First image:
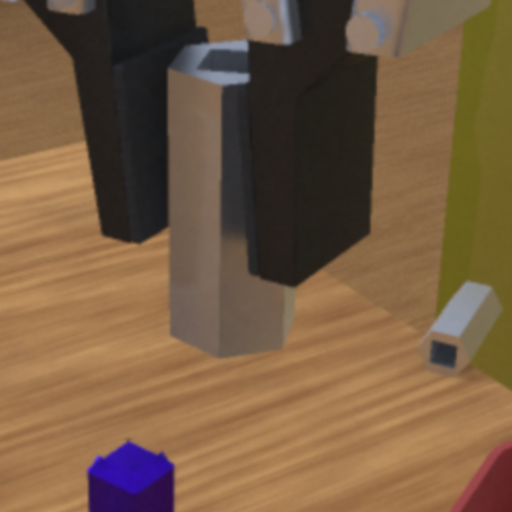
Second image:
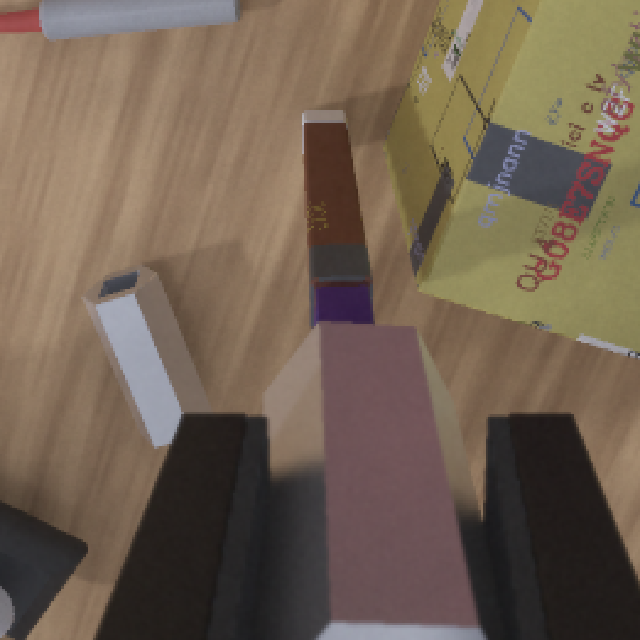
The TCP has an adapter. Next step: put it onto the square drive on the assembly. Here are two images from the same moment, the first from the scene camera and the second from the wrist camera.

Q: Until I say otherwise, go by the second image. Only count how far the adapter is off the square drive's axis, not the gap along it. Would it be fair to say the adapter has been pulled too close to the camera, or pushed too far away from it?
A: pulled
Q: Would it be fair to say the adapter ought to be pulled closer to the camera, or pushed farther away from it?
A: pushed
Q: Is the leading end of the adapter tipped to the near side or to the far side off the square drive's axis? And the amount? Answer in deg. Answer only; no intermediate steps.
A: 0°
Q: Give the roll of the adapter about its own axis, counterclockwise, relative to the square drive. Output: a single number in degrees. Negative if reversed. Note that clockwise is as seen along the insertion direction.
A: 24
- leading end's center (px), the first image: (232, 327)
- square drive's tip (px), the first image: (130, 456)
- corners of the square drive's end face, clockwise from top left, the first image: (93, 458), (127, 434), (168, 453), (134, 478)
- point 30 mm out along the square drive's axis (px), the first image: (128, 274)
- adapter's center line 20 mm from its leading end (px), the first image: (234, 211)
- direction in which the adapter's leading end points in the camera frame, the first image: [0.01, 0.90, 0.44]
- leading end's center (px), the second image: (359, 396)
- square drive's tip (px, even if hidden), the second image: (366, 547)
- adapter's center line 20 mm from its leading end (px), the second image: (371, 515)
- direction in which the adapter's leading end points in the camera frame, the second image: [-0.07, -0.31, 0.95]
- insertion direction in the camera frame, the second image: [-0.08, -0.31, 0.95]
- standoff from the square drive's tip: 9.0 mm
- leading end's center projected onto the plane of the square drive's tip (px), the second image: (354, 354)
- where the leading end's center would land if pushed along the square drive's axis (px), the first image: (231, 376)
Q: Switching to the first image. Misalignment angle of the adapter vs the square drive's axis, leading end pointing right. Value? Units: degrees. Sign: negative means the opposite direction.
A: 0
